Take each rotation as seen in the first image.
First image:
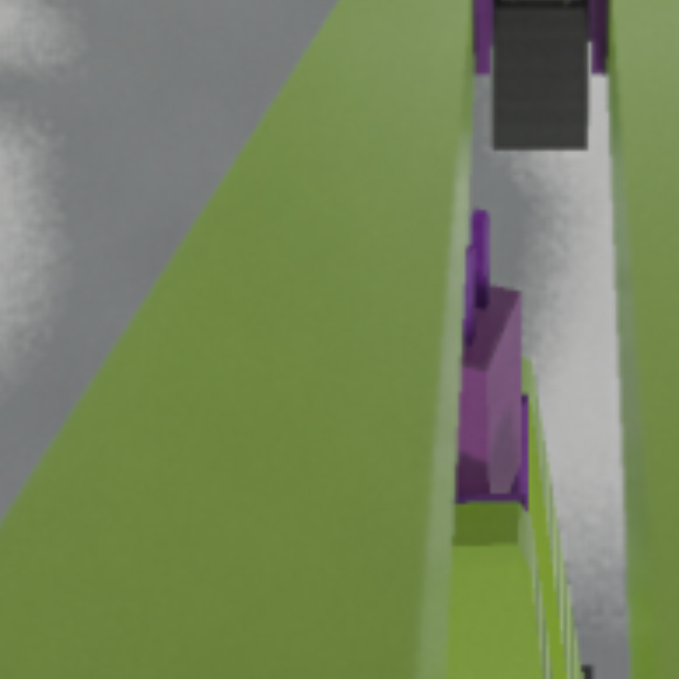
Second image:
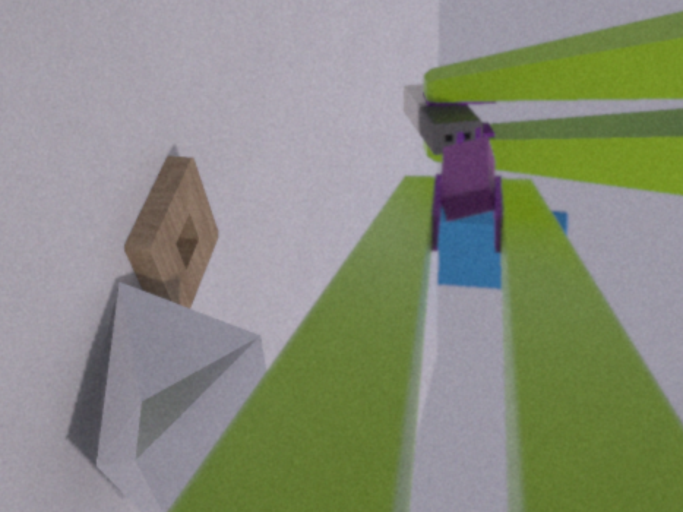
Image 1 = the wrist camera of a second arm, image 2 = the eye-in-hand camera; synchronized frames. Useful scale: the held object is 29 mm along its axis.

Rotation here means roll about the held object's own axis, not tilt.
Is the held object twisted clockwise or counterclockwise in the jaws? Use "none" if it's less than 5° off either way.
Clockwise

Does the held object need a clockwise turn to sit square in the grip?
No

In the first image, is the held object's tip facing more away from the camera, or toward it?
Toward
